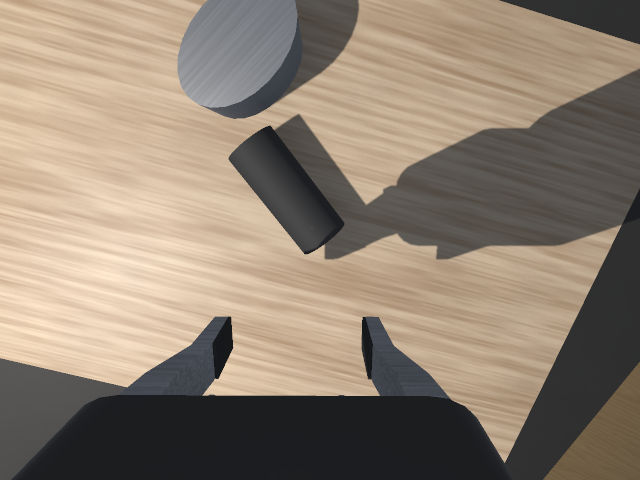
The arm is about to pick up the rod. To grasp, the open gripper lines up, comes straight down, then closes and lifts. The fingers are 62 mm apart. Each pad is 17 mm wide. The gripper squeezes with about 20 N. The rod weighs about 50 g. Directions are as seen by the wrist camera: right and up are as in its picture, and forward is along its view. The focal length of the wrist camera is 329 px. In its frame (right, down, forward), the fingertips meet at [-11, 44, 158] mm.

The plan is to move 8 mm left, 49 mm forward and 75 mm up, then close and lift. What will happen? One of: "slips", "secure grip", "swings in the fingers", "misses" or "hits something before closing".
secure grip

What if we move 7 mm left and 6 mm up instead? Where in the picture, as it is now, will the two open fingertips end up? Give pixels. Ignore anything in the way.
[218, 320] and [348, 320]

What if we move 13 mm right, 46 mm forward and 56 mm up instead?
[273, 221] and [373, 221]
